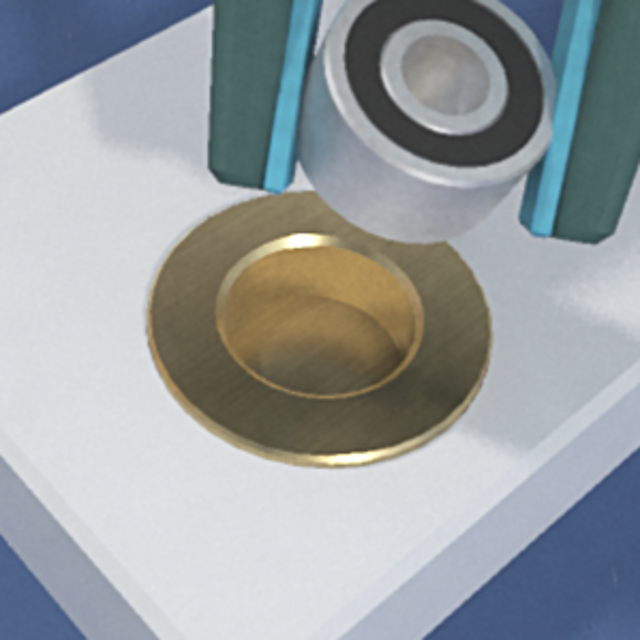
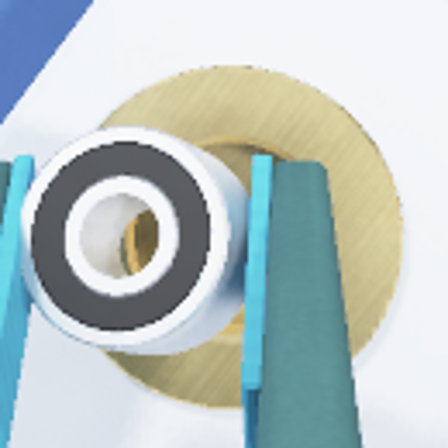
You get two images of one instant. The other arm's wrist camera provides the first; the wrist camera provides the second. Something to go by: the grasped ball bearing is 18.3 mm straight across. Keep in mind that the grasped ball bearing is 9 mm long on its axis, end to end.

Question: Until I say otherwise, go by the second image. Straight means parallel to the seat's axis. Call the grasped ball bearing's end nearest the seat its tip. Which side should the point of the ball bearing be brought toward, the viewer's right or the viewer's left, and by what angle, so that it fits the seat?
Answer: The viewer's left, 14°

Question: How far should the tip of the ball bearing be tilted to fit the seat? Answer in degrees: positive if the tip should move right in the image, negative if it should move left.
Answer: -14°

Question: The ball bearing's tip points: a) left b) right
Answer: b

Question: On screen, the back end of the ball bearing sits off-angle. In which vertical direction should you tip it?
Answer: Down

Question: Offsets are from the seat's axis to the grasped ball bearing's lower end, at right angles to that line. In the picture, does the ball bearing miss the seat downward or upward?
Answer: It misses upward in the picture.

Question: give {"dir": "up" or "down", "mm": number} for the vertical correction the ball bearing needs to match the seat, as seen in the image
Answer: {"dir": "down", "mm": 2}

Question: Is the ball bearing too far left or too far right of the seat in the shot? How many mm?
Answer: Left, 5 mm

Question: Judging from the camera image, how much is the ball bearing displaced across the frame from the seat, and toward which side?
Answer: 5 mm toward the left
